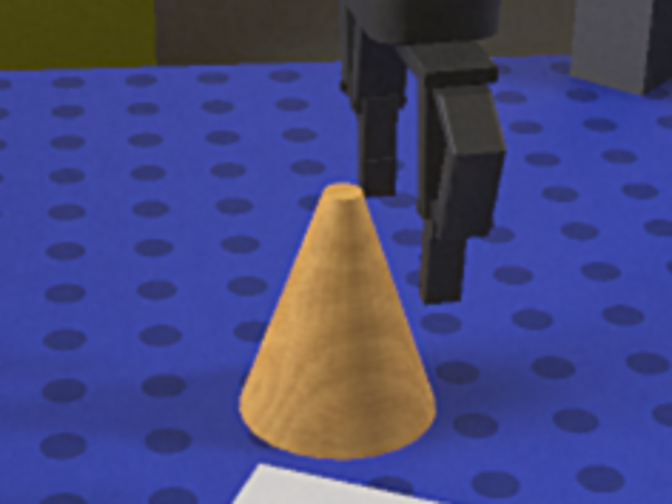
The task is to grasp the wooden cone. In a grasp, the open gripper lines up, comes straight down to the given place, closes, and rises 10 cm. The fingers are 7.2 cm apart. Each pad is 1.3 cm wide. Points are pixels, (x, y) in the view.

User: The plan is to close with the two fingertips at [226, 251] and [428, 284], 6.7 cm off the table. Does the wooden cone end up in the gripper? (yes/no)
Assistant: no
